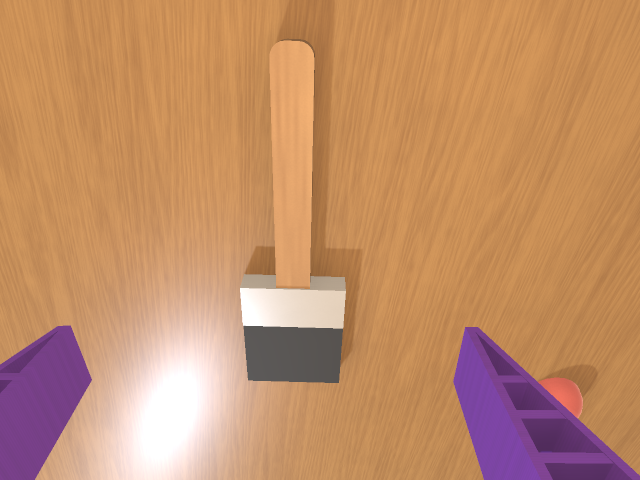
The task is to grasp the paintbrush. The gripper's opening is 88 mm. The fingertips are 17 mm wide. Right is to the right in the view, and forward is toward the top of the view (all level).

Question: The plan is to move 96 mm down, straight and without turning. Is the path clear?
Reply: Yes.

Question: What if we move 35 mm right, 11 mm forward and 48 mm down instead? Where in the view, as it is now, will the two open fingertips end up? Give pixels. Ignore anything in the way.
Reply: [258, 219] and [533, 219]

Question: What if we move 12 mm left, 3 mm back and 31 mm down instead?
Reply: [96, 286] and [386, 286]

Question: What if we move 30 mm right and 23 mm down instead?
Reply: [230, 294] and [542, 295]

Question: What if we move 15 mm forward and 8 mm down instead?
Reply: [81, 279] and [459, 279]

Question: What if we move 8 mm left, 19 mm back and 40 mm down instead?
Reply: [135, 307] and [392, 308]

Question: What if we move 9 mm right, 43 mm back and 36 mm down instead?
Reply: [191, 367] and [434, 368]
